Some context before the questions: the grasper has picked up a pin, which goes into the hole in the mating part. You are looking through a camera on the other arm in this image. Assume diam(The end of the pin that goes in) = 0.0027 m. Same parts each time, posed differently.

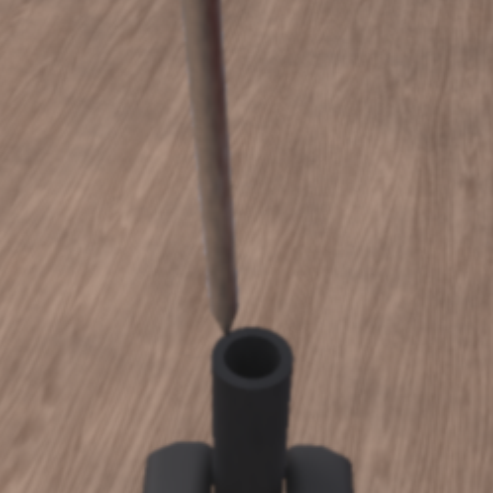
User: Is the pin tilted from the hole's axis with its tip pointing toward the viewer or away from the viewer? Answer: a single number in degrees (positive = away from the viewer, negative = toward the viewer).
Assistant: 3.4
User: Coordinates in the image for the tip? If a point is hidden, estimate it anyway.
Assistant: (226, 335)
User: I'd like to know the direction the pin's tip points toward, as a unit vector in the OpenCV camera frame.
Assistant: [0.03, 0.51, 0.86]

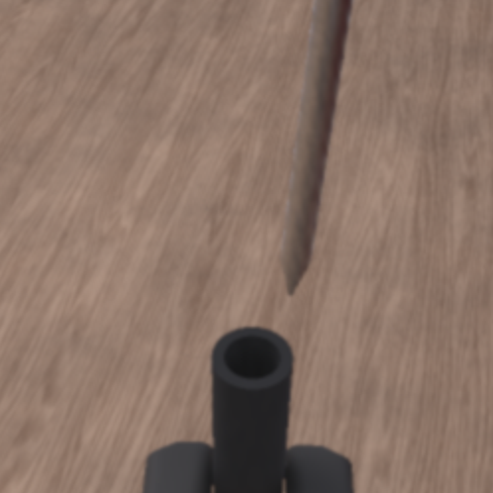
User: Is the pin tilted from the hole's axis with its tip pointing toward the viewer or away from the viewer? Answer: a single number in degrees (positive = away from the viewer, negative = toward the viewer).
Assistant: -4.1
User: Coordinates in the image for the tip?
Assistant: (290, 294)
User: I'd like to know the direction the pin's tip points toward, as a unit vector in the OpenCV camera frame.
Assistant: [-0.08, 0.61, 0.79]

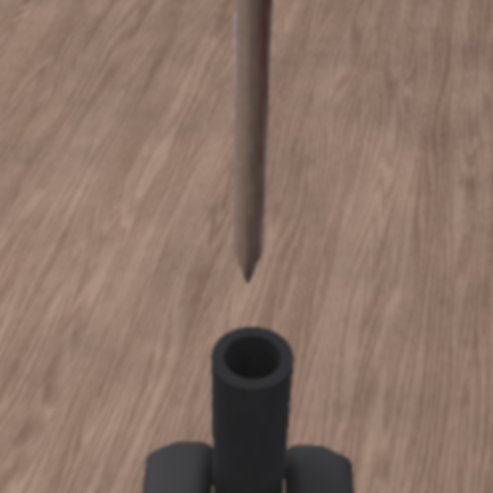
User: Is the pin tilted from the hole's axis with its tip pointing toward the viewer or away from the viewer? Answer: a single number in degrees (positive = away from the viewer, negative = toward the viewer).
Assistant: 0.0
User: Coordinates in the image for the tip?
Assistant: (247, 282)
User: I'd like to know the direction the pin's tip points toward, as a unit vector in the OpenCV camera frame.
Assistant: [-0.02, 0.56, 0.83]
